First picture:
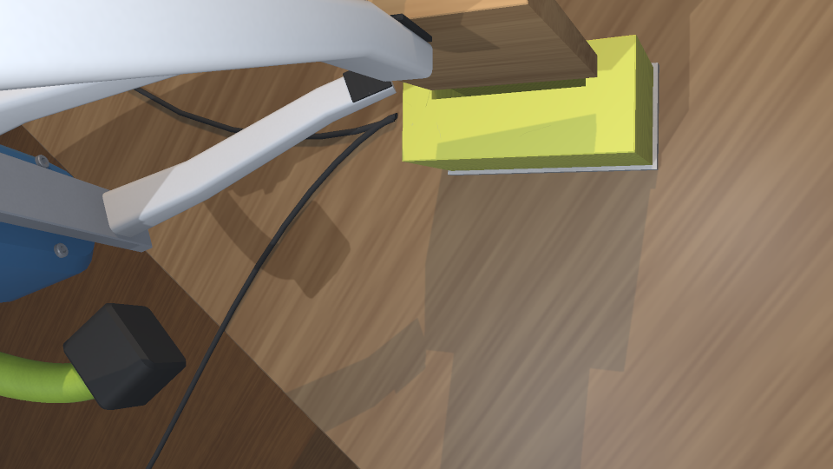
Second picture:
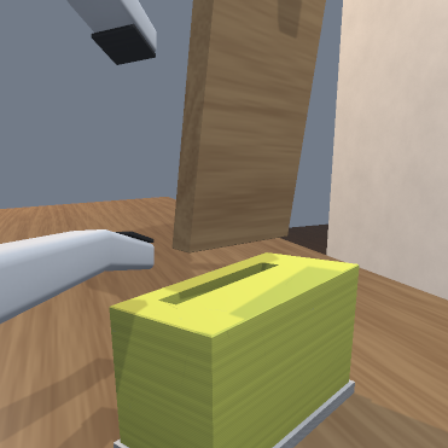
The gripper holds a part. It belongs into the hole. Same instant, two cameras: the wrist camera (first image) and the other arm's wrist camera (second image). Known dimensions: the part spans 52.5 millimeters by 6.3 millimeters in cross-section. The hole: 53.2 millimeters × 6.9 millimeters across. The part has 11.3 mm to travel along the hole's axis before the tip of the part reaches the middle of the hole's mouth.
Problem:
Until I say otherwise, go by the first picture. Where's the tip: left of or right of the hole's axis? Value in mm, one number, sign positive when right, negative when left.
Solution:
5.8

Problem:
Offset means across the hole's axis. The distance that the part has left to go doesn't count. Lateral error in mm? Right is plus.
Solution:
5.8 mm

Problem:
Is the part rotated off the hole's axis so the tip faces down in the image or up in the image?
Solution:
Up

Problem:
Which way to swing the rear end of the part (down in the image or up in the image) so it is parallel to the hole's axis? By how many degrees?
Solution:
5° up

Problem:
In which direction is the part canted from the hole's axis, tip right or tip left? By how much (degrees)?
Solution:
4° left

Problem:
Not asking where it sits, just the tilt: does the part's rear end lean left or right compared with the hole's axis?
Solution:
Right

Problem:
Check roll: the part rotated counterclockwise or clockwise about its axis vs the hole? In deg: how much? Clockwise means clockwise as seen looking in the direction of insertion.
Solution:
0°
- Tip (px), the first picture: (510, 73)
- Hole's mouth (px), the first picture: (504, 82)
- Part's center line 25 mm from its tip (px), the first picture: (487, 62)
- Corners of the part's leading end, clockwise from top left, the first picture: (430, 70), (597, 55), (597, 77), (431, 90)
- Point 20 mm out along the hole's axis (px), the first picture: (482, 69)
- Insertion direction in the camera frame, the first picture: [0.45, 0.01, 0.89]
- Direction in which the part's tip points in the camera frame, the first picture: [0.38, -0.09, 0.92]
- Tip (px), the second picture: (235, 241)
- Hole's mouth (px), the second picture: (224, 280)
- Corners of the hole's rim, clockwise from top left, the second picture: (157, 300), (261, 262), (279, 264), (176, 304)
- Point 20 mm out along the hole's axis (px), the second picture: (224, 216)
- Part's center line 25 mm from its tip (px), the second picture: (246, 158)
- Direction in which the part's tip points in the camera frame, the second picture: [-0.06, 0.95, 0.32]
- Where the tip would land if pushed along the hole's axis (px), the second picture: (235, 276)
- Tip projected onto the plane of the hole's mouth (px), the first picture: (521, 81)
